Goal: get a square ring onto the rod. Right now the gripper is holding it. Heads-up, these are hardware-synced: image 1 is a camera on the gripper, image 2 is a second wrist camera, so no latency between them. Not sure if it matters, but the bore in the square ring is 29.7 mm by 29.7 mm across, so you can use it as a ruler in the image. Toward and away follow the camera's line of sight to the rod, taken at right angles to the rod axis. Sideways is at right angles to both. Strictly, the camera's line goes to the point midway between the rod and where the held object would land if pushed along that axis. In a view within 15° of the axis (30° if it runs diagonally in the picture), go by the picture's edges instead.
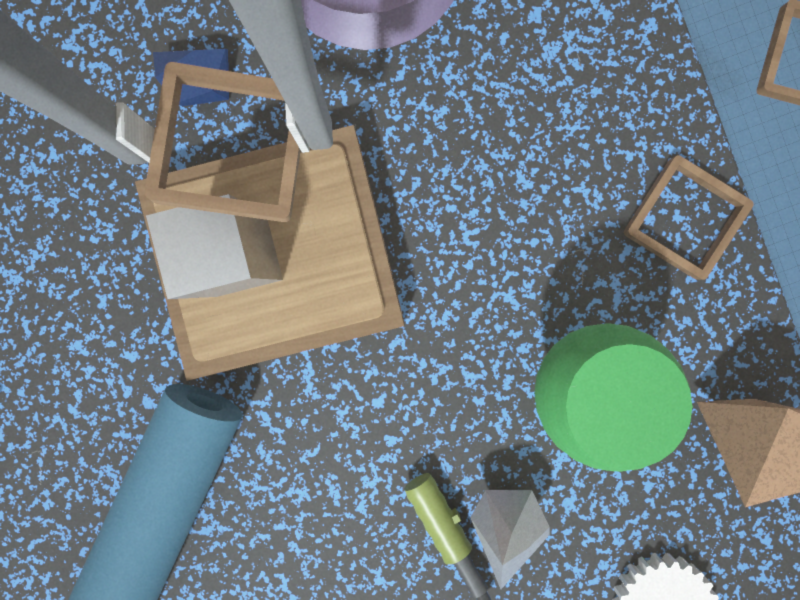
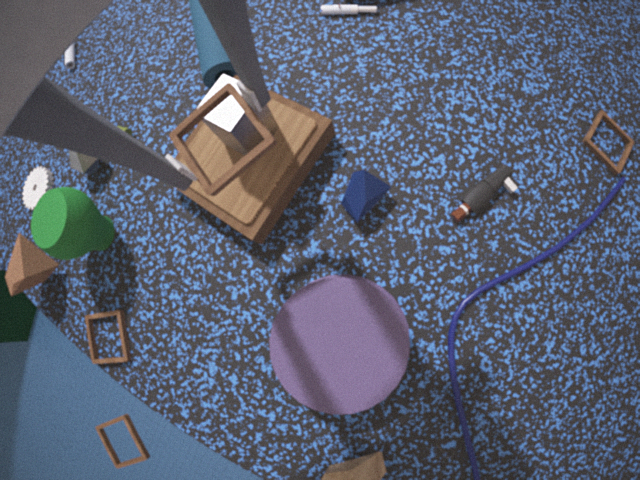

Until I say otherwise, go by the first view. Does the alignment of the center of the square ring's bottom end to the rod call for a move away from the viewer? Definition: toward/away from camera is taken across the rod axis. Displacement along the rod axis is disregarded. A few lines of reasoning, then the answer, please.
The first view: leading end at (231, 147), rod at (198, 246)
The second view: leading end at (223, 139), rod at (226, 101)
Let g be the gap along the axis, d the offset away from the first view's camera, and s the offset downward in the first view
s ≈ -28.9 mm
In the first view it looks -3.7 mm out along the axis: 0.36 g + 0.91 d + 0.22 s = -3.7
In the second view it looks -12.7 mm out along the axis: 0.62 g - 0.23 d + 0.75 s = -12.7
Solving: g = 13.6 mm, d = -2.4 mm
So: yes

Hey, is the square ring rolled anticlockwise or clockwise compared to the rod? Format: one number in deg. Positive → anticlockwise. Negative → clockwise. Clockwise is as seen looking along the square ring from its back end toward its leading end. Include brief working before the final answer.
Across its leading end, its midline runs from (161, 136) to (299, 157)
Matched to the rod, that would run from (162, 161) to (298, 133)
So it's rolled about 21° clockwise
So: -21

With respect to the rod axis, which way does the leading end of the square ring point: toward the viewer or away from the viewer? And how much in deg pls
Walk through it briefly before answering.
Leading end at (231, 147)
10 mm back along its center line: (223, 133)
If it were straight, that would be at (218, 136)
The difference has a component of 3.0 px toward the viewer
At about 4.05 px/mm, that's 3.0 / 4.05 = 0.7 mm
Its back end leans asin(0.7 / 10) = 4° that way, so its leading end points away from the viewer
So: away, 4 deg

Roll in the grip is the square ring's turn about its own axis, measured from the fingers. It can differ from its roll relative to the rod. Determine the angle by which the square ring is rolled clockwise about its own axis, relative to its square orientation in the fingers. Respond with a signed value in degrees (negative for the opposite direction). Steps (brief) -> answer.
Across its leading end, its midline runs from (161, 136) to (299, 157)
Square in the fingers, that would run from (160, 149) to (300, 144)
So it's rolled about 11° clockwise
So: +11

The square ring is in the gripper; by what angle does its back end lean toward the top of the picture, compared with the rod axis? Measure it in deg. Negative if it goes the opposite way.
+8

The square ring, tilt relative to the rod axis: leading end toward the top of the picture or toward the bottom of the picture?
down

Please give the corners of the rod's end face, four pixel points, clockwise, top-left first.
(145, 215), (228, 194), (250, 278), (167, 299)

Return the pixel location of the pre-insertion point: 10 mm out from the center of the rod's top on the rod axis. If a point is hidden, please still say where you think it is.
(184, 244)

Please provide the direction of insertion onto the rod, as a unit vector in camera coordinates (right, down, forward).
[0.02, -0.02, 1.00]

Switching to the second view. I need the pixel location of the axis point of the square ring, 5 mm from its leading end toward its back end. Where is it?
(218, 136)

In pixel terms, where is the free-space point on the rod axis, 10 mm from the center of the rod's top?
(218, 91)

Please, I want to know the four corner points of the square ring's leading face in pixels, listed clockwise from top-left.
(174, 137), (233, 85), (279, 143), (213, 198)

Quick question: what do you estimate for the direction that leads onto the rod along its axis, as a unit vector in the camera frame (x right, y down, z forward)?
[0.11, 0.16, 0.98]

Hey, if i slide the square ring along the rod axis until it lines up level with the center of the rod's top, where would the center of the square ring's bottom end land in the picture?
(234, 151)

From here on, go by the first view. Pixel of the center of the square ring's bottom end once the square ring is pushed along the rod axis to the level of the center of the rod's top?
(246, 159)

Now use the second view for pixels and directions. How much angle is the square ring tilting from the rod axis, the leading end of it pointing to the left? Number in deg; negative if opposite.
-7
